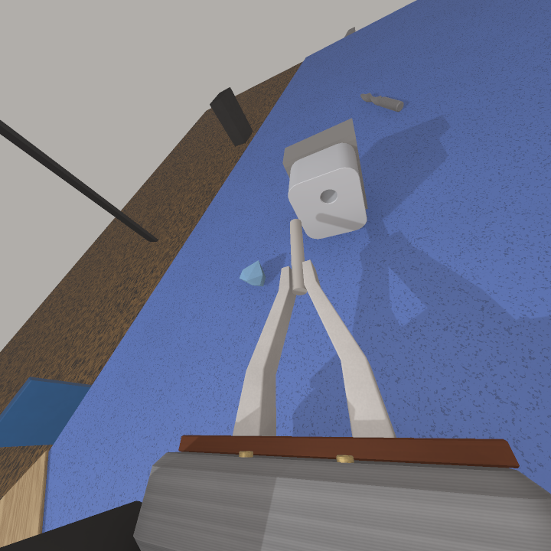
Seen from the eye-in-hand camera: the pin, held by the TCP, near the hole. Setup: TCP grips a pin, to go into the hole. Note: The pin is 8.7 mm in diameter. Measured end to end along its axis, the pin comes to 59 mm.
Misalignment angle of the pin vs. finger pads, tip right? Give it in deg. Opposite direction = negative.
1
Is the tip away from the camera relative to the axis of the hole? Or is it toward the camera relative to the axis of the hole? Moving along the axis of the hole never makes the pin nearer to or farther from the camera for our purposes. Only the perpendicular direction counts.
Away
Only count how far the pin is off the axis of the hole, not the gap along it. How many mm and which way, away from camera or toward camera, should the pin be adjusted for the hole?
10.7 mm toward the camera.
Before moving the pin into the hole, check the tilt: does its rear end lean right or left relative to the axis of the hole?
Right
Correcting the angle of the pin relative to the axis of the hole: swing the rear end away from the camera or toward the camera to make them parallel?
Away
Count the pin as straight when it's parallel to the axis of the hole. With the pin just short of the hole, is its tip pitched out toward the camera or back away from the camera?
Back away from the camera
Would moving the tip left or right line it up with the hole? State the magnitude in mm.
23.7 mm right
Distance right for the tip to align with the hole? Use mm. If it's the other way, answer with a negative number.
23.7
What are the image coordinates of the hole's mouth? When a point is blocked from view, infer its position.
x=328, y=197
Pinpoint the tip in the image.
x=295, y=223
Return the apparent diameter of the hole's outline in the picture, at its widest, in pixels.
17
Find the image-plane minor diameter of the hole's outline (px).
13
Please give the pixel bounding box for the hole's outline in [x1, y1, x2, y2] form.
[320, 190, 337, 203]
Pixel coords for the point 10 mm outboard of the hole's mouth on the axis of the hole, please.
x=329, y=206
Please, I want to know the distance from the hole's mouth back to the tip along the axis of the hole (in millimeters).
14.5
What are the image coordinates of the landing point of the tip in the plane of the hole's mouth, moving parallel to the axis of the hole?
x=296, y=210
